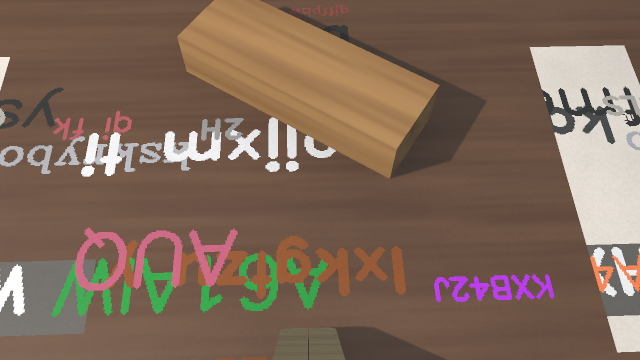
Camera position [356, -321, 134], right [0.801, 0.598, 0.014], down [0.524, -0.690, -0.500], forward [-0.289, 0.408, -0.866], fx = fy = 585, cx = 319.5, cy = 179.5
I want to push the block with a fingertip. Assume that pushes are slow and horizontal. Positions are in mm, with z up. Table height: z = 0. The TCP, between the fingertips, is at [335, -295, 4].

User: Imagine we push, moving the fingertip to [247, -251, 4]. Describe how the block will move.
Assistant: It slides along with almost no turn.
